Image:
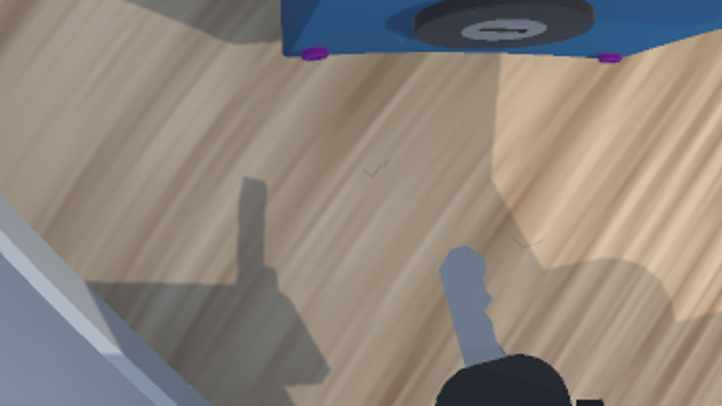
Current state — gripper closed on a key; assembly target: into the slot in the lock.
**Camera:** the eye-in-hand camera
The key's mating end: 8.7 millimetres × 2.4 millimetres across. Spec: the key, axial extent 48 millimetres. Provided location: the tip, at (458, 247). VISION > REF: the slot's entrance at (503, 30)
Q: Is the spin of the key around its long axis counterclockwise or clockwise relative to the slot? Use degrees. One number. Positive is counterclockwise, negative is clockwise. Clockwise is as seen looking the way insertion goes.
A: 29

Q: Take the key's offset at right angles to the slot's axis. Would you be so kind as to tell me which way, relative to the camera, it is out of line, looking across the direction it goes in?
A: Away from the camera

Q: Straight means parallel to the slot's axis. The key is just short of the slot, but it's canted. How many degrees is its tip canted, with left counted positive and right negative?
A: +11°

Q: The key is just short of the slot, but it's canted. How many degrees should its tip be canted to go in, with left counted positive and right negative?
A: -11°

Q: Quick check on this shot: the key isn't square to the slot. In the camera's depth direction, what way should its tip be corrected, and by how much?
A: Toward the camera, 6°
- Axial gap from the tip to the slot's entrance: 38.5 mm
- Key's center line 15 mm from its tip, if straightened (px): (464, 327)
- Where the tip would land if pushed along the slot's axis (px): (445, 43)
